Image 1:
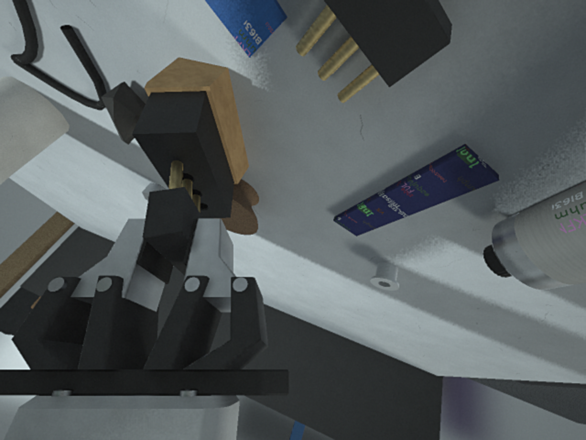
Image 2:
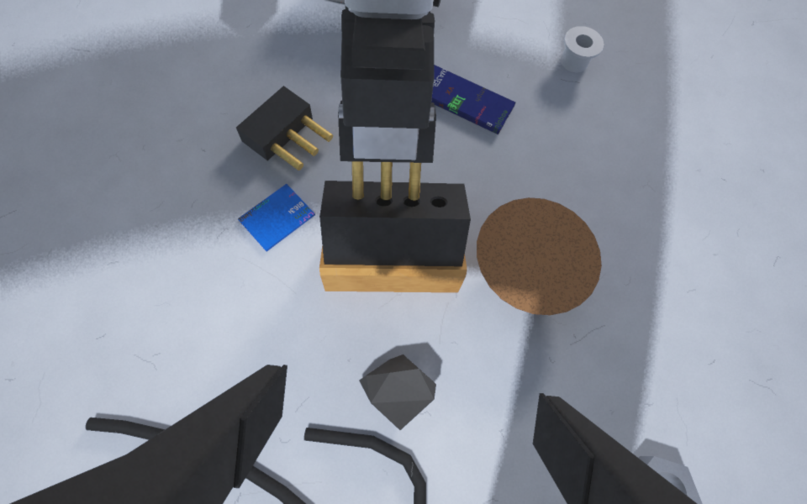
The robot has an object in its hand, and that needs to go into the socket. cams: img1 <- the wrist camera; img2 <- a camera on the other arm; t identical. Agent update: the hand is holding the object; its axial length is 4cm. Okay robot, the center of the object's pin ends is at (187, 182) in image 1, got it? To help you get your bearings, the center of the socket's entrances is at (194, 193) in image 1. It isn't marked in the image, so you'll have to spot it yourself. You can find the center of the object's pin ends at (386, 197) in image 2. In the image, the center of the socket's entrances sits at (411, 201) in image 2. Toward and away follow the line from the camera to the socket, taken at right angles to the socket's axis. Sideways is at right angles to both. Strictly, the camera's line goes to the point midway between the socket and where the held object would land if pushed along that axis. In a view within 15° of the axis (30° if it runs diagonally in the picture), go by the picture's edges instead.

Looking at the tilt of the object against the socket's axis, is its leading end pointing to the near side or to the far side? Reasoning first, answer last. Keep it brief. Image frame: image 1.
If it were straight, the object would be seen about 52° from end-on
It's seen about 48° from end-on
Its tail end leans 52 - 48 = 4° to the near side, so its leading end points to the far side
Answer: Far side
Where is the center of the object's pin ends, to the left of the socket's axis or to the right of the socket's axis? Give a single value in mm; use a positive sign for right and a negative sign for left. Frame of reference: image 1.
-4.4
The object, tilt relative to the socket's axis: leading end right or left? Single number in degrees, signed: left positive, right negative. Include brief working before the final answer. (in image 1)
Leading end at (187, 182)
30 mm back along its center line: (184, 235)
If it were straight, that would be at (174, 236)
The difference has a component of 9.5 px right
At about 2.59 px/mm, that's 9.5 / 2.59 = 3.7 mm
Its tail end leans asin(3.7 / 30) = 7° that way, so its leading end points left
Answer: +7
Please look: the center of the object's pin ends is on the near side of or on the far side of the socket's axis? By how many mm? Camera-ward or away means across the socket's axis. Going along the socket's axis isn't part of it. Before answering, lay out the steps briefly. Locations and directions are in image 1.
Image 1: leading end at (187, 182), socket at (194, 193)
Image 2: leading end at (386, 197), socket at (411, 201)
Let g be the gap along the axis, d the offset away from image 1's camera, and s the offset to the right in image 1
s ≈ -4.4 mm
In image 1 it looks -4.7 mm out along the axis: 0.81 g + 0.59 d + 0.01 s = -4.7
In image 2 it looks -11.0 mm across the axis (right is positive): 0.93 d + 0.38 s = -11.0
Solving: g = 1.6 mm, d = -10.0 mm
Answer: 10.0 mm to the near side
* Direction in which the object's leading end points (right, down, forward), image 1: [-0.19, -0.83, 0.52]
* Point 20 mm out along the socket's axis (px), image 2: (414, 162)
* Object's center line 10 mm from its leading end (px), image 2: (386, 176)
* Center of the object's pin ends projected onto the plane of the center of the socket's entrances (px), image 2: (386, 199)
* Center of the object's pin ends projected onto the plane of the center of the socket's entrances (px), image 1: (187, 179)
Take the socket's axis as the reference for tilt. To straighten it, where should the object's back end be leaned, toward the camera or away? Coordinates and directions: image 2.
It should be leaned toward the camera.
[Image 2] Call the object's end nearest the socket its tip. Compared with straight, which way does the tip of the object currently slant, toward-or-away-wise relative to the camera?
Toward the camera
